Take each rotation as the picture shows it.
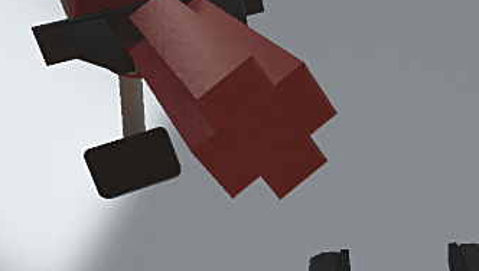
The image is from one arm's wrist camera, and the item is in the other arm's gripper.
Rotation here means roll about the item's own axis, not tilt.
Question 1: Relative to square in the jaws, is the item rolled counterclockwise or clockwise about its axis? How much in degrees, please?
counterclockwise, 23 degrees
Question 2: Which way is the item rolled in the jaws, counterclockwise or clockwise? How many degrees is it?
counterclockwise, 23 degrees
